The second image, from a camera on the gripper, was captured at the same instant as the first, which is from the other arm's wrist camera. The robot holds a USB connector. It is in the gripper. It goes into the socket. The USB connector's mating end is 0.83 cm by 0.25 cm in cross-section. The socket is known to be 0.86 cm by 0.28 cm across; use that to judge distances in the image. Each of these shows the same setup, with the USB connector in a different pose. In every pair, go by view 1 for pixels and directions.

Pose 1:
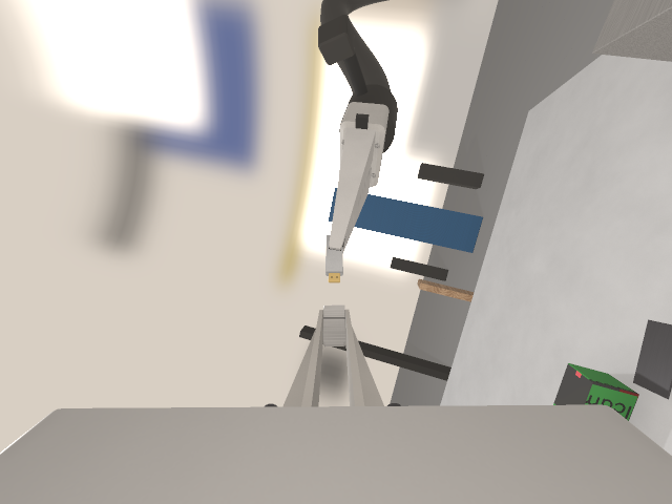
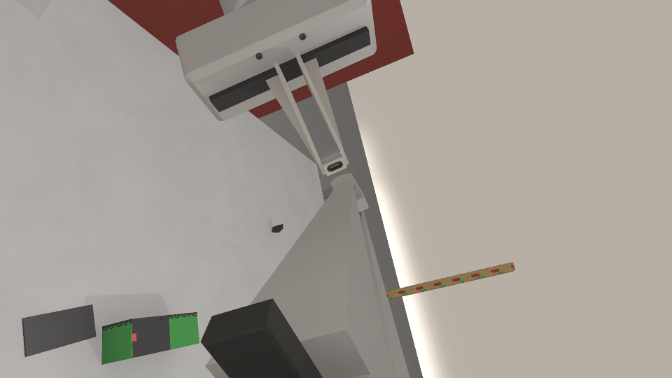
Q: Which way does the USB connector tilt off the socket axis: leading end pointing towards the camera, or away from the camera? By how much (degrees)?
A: 0.0°
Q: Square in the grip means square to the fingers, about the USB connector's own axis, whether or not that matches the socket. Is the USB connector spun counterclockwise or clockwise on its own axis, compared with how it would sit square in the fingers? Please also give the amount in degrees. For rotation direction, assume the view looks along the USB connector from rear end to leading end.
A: 0.0°
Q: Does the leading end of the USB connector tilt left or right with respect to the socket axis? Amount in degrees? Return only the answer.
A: 0.0°
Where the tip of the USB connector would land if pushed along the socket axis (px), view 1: (334, 308)
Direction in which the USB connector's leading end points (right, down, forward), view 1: [0.01, 0.79, -0.62]

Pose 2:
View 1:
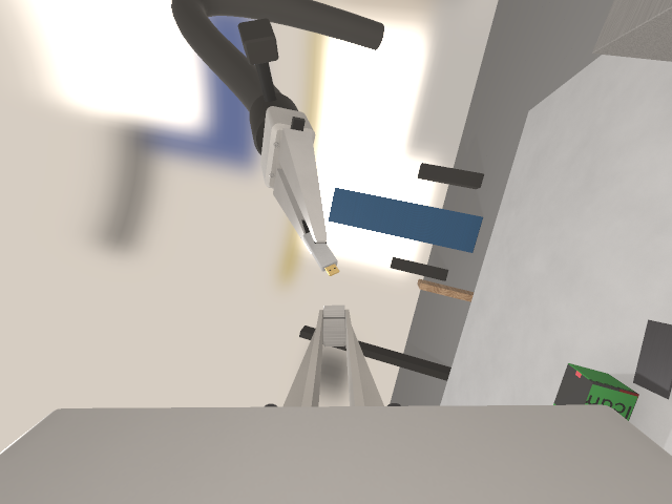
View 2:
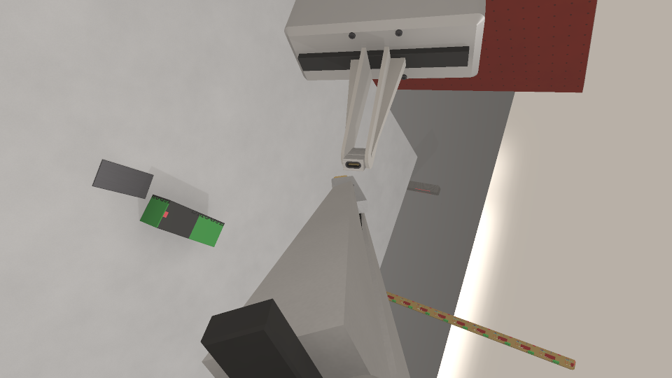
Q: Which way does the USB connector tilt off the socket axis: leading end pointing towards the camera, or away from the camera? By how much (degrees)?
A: 1.1° away
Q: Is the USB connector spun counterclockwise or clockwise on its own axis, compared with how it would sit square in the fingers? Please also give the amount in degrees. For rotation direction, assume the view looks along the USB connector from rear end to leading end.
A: 17.7° clockwise
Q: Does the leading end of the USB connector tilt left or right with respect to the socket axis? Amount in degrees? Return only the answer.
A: 27.7° right
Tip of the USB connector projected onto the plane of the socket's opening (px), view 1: (334, 306)
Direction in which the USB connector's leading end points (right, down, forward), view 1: [0.47, 0.71, -0.53]

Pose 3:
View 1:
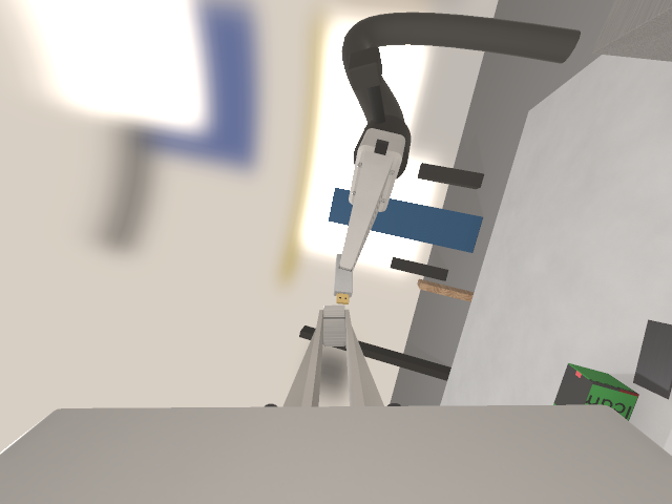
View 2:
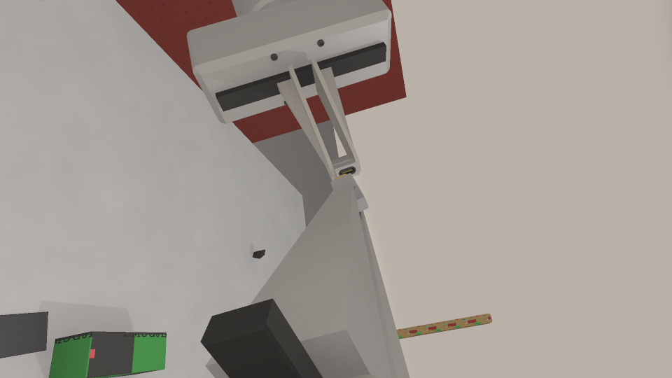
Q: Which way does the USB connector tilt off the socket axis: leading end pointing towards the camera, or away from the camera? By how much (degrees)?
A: 4.9° towards
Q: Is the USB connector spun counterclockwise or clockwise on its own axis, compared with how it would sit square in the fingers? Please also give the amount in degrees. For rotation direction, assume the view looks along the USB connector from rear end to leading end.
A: 0.0°
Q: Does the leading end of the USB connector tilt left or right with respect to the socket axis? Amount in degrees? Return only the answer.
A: 3.1° left
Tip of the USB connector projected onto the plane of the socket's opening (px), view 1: (342, 308)
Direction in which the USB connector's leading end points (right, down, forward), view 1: [-0.05, 0.73, -0.68]
